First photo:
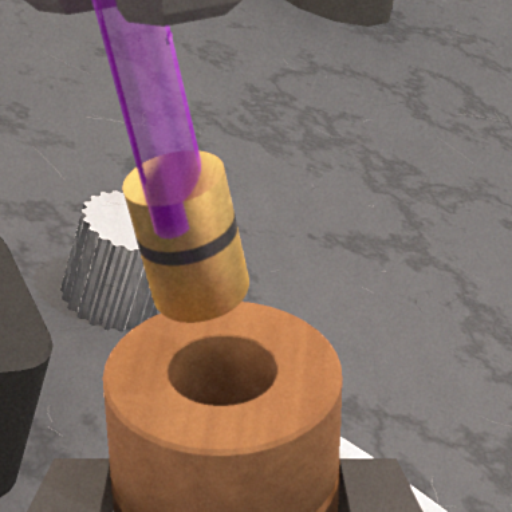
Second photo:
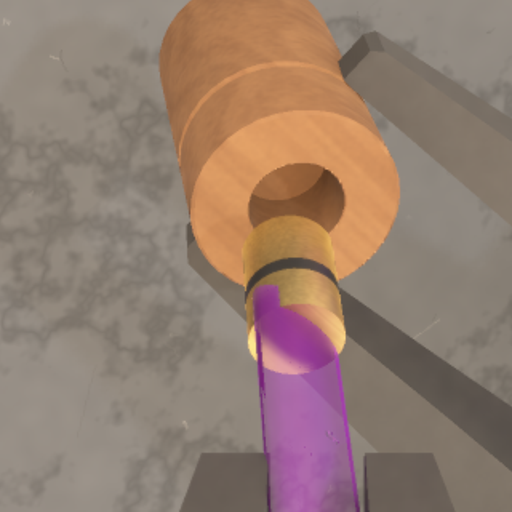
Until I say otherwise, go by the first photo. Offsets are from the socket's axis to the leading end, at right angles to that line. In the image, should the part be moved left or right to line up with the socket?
Right

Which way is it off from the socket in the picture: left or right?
Left

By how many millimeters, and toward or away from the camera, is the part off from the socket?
1.9 mm away from the camera.

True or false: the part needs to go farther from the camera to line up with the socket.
False

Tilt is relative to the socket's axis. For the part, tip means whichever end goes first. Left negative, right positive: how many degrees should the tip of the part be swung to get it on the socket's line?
-10.0°

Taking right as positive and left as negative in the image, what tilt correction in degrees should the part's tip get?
-10.0°

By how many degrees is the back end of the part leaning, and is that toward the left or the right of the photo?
10.0°, toward the left.
